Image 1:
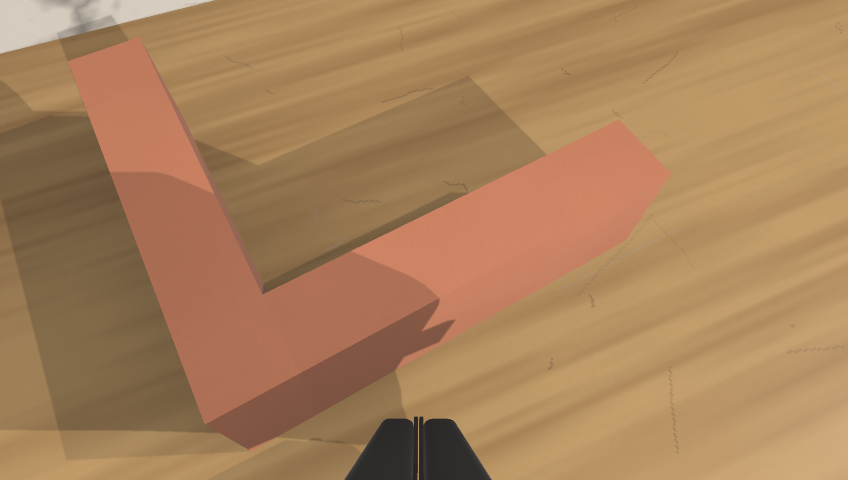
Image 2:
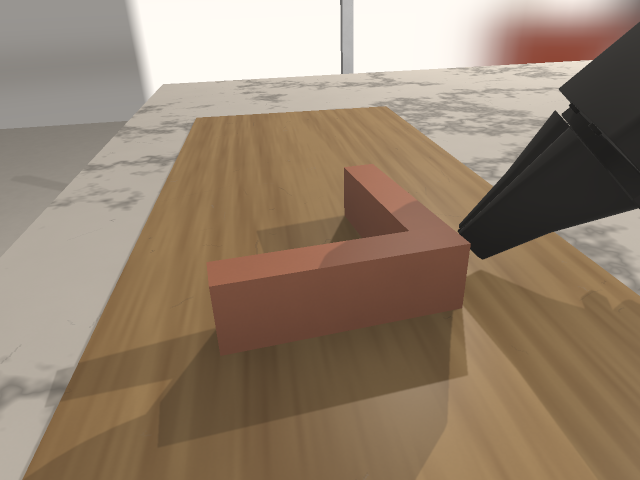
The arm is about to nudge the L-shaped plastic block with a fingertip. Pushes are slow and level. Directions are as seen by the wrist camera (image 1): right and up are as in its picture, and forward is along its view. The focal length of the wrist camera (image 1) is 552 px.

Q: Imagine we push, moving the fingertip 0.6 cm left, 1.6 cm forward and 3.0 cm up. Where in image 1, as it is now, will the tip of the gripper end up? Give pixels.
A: (391, 283)

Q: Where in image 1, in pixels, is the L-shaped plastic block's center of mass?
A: (322, 244)

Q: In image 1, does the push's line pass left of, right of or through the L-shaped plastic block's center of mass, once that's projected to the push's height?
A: Right of it

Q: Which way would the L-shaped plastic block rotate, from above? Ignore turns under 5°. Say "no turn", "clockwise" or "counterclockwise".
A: counterclockwise

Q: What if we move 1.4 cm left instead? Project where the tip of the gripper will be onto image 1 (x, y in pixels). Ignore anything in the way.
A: (344, 455)
